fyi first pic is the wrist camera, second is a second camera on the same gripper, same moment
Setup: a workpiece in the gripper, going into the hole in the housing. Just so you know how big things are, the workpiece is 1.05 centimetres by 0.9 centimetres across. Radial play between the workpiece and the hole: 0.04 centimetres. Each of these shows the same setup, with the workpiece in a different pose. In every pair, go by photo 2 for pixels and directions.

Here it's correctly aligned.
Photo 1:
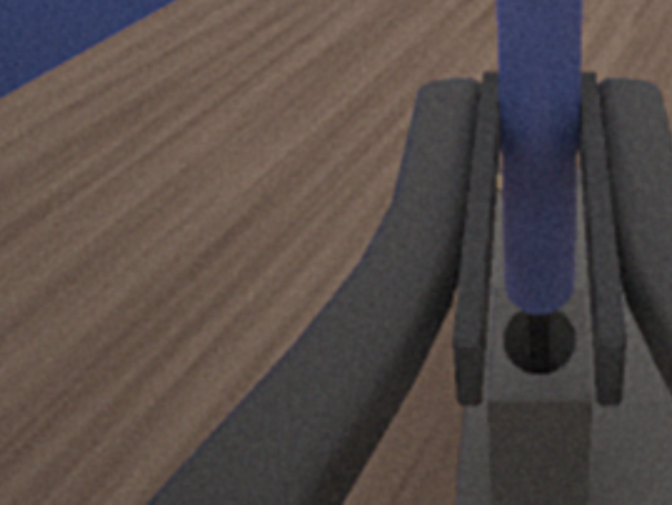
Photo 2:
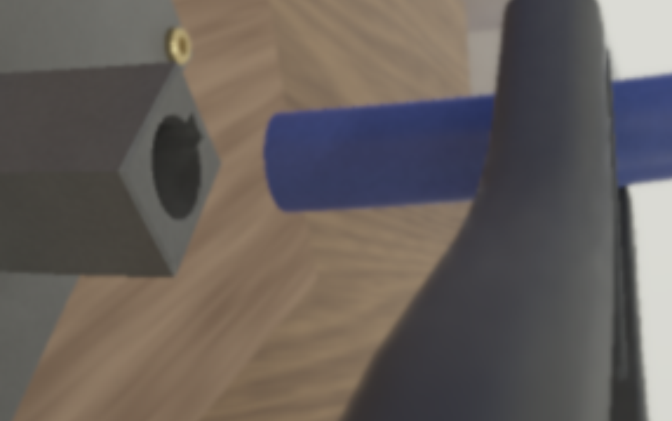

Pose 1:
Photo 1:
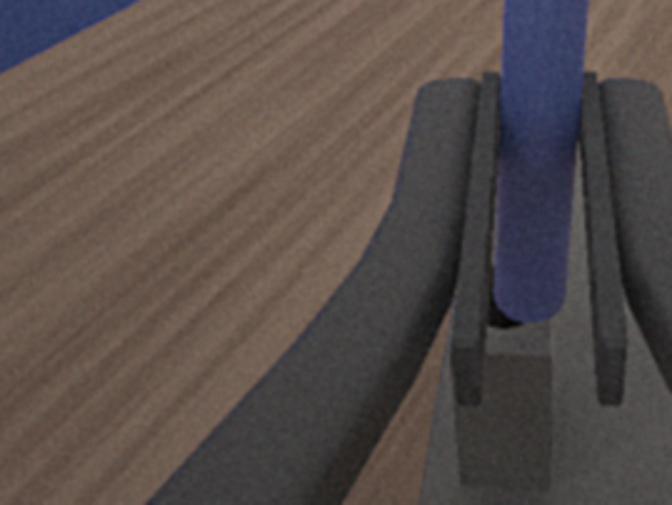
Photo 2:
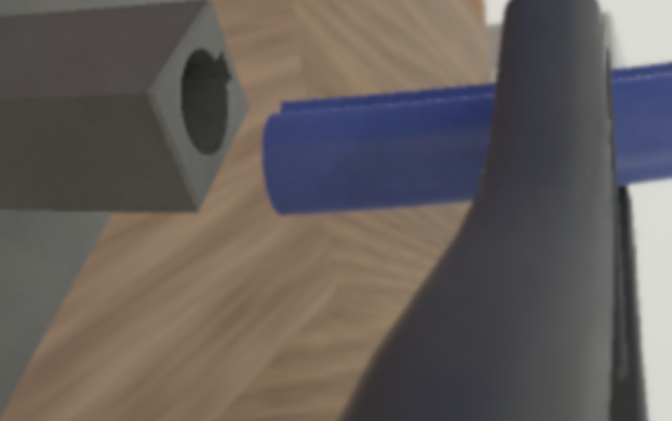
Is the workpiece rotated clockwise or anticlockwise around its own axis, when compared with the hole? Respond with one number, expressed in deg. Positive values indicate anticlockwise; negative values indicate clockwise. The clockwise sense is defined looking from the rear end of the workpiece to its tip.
19
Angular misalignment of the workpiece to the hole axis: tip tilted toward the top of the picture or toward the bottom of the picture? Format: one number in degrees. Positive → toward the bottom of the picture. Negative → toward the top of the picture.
1
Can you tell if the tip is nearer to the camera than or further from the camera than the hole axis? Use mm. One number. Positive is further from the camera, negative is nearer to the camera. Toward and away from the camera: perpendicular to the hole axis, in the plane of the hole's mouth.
-1.9
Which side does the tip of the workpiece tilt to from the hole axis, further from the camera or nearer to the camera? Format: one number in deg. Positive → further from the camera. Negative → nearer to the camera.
-5
